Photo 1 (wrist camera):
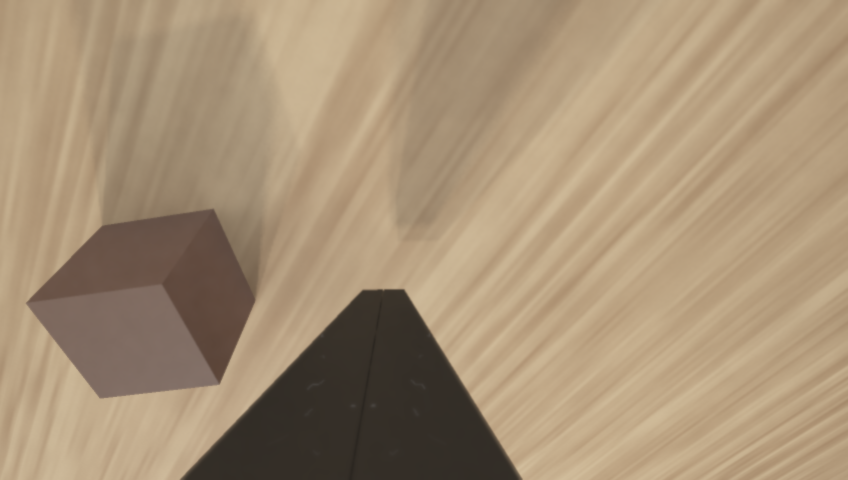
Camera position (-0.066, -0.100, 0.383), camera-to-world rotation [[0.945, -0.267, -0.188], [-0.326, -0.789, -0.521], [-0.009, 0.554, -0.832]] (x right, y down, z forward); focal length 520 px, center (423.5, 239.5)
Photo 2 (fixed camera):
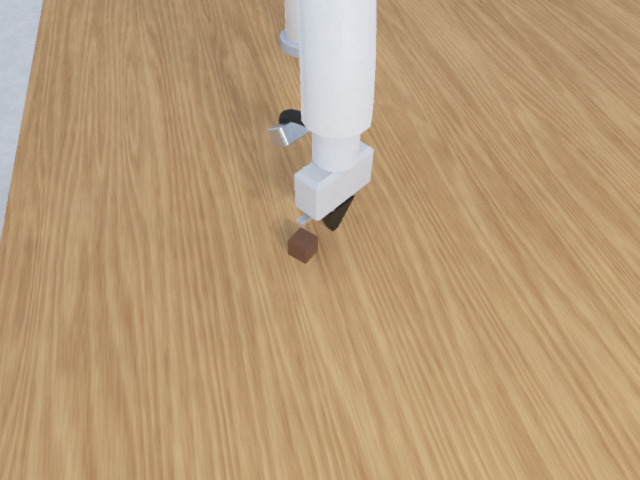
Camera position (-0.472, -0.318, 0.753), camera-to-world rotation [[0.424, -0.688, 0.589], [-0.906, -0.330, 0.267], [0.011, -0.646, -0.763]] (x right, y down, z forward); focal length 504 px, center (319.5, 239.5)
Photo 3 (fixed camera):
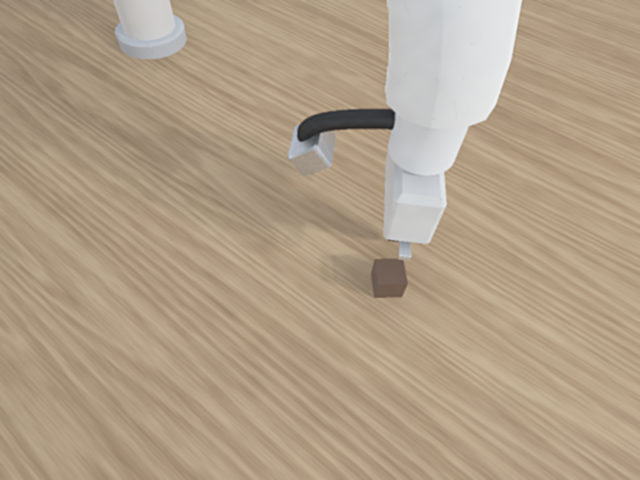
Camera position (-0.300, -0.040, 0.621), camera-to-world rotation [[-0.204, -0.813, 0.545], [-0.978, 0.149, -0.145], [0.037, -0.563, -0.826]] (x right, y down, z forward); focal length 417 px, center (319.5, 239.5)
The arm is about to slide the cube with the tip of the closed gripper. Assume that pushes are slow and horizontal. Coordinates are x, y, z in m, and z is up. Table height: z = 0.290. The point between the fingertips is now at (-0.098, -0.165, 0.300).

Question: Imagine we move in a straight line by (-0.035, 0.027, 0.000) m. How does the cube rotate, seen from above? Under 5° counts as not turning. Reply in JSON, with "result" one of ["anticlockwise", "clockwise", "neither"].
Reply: {"result": "anticlockwise"}
